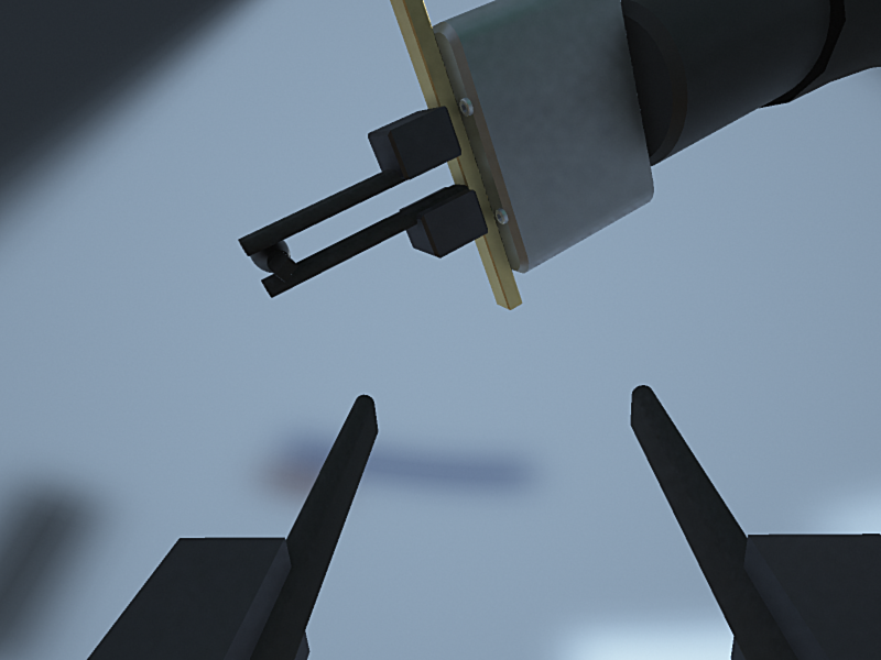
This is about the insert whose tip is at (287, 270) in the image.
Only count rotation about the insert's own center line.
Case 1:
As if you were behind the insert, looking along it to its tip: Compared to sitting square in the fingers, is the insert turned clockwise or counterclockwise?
clockwise
